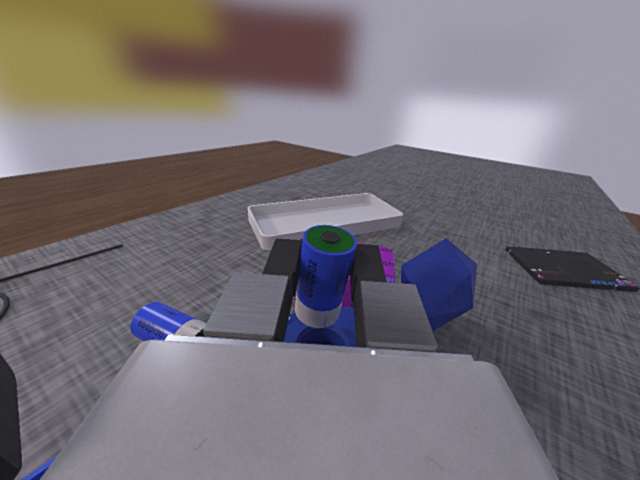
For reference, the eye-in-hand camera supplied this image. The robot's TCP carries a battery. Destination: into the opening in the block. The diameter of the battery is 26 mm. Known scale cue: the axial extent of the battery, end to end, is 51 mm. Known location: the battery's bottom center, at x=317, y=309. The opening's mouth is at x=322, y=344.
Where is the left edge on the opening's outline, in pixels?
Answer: x=299, y=342
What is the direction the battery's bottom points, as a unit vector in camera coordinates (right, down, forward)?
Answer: [-0.15, 0.83, 0.54]
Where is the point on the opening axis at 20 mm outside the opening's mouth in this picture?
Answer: x=324, y=319
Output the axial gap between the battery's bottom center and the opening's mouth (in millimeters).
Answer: 15.6
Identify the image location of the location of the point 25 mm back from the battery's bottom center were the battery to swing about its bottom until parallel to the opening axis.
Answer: x=319, y=275
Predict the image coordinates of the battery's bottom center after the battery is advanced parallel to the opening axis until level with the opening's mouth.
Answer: x=316, y=328
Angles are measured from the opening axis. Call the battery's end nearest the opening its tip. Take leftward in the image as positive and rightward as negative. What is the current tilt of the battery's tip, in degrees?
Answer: 5°
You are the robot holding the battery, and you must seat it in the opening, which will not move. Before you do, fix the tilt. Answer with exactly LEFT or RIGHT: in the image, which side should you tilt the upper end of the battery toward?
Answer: LEFT
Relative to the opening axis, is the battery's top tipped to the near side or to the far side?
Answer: near side
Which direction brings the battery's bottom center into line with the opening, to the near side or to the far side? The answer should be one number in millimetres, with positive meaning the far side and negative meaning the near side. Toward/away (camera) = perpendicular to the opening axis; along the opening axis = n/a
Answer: -11.1
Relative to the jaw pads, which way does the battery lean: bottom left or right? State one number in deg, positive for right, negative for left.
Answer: -5
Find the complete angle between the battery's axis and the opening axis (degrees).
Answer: 6
